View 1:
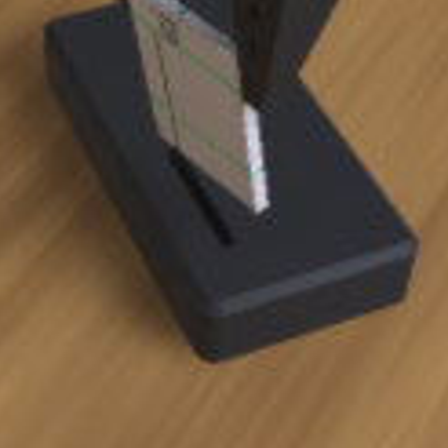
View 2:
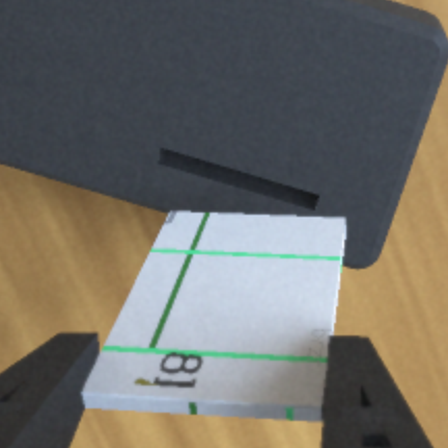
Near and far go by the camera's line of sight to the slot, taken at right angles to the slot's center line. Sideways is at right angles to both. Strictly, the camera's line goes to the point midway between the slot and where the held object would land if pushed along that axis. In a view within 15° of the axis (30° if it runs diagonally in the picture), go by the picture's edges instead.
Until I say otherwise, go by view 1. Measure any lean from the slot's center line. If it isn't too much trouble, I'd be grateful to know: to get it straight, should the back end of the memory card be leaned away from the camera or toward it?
Away
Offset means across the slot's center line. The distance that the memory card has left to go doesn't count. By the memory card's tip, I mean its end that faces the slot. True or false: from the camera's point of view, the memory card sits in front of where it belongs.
True
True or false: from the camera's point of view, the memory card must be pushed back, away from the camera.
True
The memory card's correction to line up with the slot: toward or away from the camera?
Away
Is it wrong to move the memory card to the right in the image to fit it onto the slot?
Yes
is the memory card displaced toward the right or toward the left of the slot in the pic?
toward the right
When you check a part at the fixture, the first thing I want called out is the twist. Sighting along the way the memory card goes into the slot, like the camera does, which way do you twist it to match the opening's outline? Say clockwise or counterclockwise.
clockwise
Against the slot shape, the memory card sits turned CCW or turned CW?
CCW
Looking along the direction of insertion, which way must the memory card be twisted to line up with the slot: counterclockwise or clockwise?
clockwise
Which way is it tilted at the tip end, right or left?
right
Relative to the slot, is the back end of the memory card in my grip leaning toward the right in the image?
No
